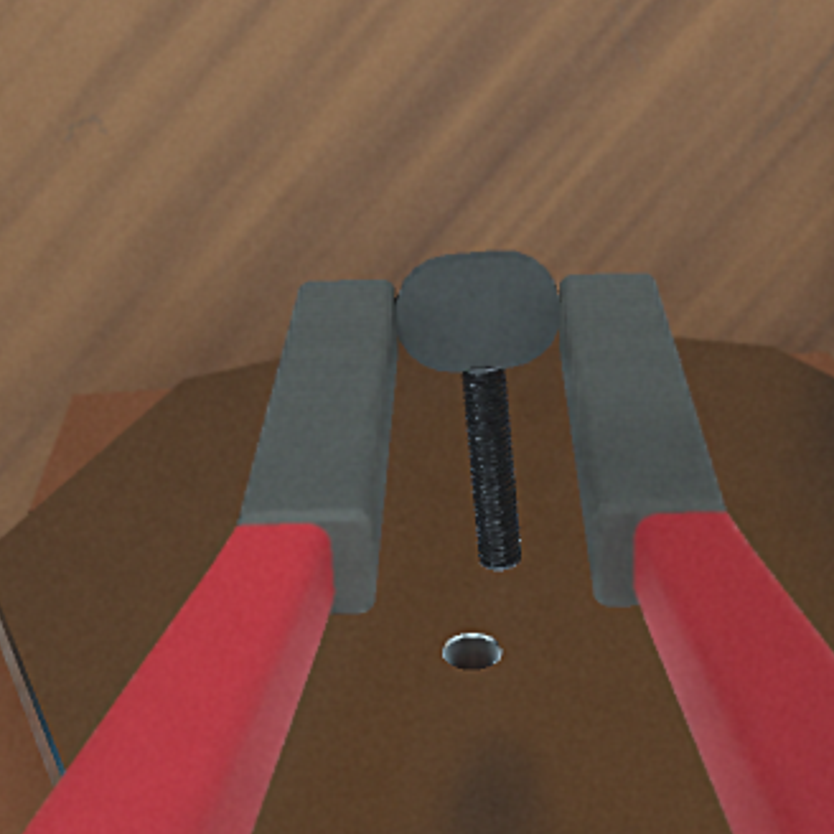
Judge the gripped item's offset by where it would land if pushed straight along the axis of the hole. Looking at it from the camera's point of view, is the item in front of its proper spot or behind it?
front
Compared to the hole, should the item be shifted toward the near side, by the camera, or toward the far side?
Toward the far side, 2.4 mm.
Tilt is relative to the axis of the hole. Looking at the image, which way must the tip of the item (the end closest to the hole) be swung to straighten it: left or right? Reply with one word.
left
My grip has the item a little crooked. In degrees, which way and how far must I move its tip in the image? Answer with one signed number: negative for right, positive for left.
5°
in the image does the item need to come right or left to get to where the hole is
left
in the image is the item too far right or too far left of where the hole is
too far right
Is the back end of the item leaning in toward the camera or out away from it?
away
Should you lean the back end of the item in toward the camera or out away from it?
toward
